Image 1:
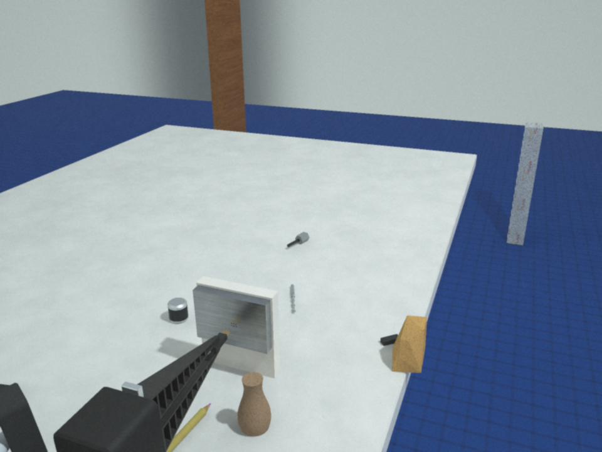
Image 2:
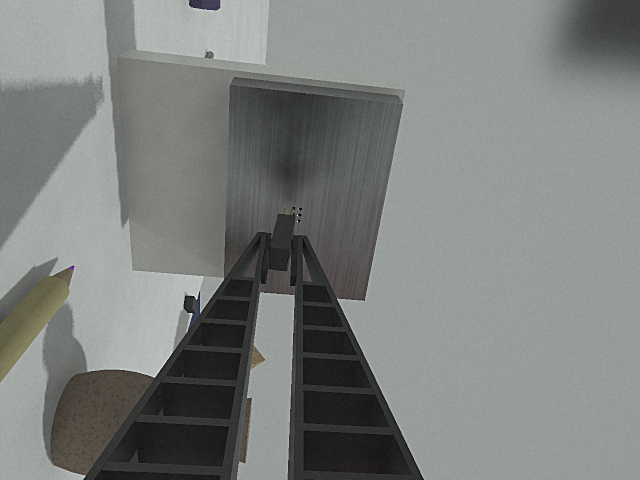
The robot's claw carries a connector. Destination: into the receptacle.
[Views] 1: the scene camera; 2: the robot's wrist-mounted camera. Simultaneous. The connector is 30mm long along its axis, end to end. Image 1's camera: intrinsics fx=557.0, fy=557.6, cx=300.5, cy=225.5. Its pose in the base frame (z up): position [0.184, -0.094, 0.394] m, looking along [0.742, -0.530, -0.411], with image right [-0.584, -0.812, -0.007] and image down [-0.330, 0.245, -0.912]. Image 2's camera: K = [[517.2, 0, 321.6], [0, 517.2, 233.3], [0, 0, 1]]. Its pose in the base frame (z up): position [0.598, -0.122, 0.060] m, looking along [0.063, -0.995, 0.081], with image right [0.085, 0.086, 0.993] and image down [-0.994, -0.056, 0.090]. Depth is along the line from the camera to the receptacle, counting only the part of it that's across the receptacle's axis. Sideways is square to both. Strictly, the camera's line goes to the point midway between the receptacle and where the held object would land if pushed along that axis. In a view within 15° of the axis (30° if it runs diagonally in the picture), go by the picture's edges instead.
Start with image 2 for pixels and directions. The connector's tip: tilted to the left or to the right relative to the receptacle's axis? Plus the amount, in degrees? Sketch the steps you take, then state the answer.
Tip at (288, 215)
30 mm back along its center line: (278, 259)
If it were straight, that would be at (285, 260)
The difference has a component of 6.6 px to the left
At about 3.25 px/mm, that's 6.6 / 3.25 = 2.0 mm
Its tail end leans asin(2.0 / 30) = 4° that way, so its tip points to the right
So: 4° right
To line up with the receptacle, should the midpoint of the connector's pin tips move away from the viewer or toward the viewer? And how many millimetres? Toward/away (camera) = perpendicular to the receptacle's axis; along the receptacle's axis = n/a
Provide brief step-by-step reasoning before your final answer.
Image 2: tip at (288, 215), receptacle at (296, 215)
Image 1: tip at (227, 331), receptacle at (233, 325)
Let g be the gap along the axis, d the offset away from image 2's camera, and s the offset to the right in image 2
s ≈ -3.0 mm
In image 2 it looks 0.2 mm out along the axis: 0.46 g + 0.89 d + 0.01 s = 0.2
In image 1 it looks 8.9 mm out along the axis: 0.7 g - 0.45 d - 0.56 s = 8.9
Solving: g = 7.9 mm, d = -3.8 mm
So: 3.8 mm away
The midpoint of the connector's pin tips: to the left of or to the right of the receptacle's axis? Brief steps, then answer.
Tip at (288, 215), receptacle at (296, 215)
Gap along the axis ≈ 7.9 mm
Pushed straight in, it lands at (288, 205)
Its miss has a component of 8.1 px to the left
Scale that way ≈ 2.67 px/mm
Offset = 8.1 / 2.67 = 3.0 mm
So: left
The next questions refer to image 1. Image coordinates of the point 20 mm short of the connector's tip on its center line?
(217, 343)
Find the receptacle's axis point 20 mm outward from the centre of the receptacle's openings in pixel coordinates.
(224, 335)
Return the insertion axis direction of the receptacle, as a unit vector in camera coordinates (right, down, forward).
[0.37, -0.38, 0.85]
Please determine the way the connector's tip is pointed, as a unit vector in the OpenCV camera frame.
[0.36, -0.45, 0.82]
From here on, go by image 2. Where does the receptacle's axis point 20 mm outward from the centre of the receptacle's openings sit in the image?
(295, 242)
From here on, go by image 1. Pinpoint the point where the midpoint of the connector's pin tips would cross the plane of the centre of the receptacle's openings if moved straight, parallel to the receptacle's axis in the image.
(230, 326)
